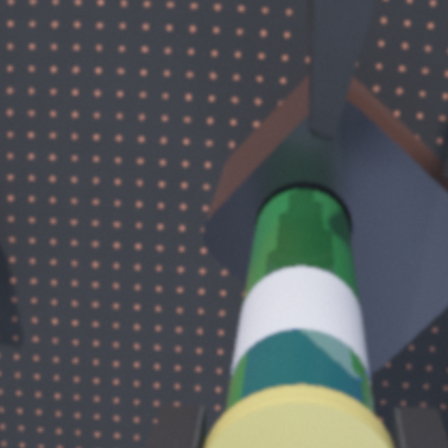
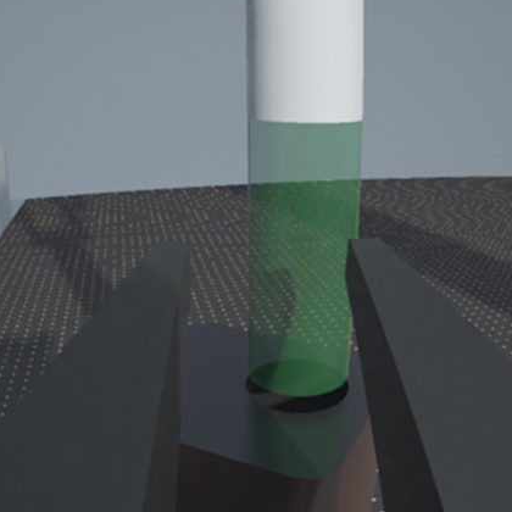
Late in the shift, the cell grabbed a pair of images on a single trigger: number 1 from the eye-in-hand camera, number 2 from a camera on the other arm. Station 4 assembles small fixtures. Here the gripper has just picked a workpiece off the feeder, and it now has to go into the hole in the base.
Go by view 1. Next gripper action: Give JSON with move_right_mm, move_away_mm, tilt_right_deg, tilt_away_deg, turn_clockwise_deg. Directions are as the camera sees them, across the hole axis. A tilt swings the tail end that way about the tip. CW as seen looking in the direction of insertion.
{"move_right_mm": 0.3, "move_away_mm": -0.4, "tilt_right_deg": 0, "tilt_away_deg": 0, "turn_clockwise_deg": 0}
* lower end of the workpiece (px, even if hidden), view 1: (302,233)
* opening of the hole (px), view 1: (303,228)
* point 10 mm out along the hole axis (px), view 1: (303,239)
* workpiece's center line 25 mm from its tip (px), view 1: (302,262)
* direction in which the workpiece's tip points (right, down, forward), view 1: [-0.01, -0.47, 0.88]
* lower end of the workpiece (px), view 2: (298,372)
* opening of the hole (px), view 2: (297,384)
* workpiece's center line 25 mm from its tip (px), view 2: (301,285)
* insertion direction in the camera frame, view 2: [0.02, 0.95, 0.32]
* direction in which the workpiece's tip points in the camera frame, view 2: [0.01, 0.95, 0.32]
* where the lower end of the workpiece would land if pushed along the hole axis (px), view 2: (297,383)
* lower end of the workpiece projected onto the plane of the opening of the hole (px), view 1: (302,229)
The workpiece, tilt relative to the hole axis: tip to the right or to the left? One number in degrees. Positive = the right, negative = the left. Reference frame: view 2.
0
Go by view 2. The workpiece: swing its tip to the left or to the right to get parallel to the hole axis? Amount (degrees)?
0°
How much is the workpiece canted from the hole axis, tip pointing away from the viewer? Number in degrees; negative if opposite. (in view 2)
0
